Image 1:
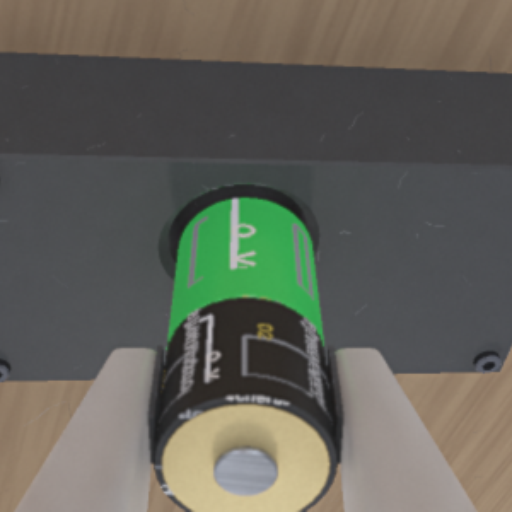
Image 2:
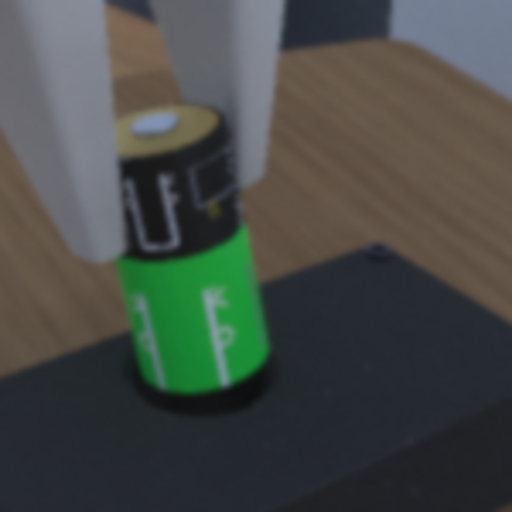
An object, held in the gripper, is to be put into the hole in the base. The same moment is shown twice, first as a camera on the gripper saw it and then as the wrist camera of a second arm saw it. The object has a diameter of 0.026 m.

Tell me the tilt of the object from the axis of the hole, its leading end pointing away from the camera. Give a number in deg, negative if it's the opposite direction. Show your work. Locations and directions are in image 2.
If it were straight, the object would be seen about 56° from end-on
It's seen about 59° from end-on
Its back end leans 59 - 56 = 3° farther from the camera, so its leading end points closer to the camera
Answer: -3
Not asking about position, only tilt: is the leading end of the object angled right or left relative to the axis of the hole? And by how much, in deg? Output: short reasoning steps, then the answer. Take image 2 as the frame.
Leading end at (204, 357)
50 mm back along its center line: (155, 129)
If it were straight, that would be at (209, 130)
The difference has a component of 53.7 px left
At about 5.46 px/mm, that's 53.7 / 5.46 = 9.8 mm
Its back end leans asin(9.8 / 50) = 11° that way, so its leading end points right
Answer: right, 11°
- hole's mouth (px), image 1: (239, 244)
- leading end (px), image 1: (245, 253)
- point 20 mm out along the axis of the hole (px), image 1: (251, 325)
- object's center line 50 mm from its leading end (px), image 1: (245, 467)
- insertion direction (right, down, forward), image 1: [-0.11, -0.58, 0.81]
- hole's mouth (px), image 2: (201, 369)
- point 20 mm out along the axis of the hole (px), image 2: (202, 285)
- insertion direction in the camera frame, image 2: [0.00, 0.82, 0.57]
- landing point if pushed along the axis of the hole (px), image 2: (204, 367)
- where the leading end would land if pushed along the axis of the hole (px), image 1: (244, 244)
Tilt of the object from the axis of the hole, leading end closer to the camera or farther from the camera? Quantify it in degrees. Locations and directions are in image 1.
farther, 10°
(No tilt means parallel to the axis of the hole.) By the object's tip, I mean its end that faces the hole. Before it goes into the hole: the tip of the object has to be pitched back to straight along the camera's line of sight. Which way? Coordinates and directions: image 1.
Toward the lens
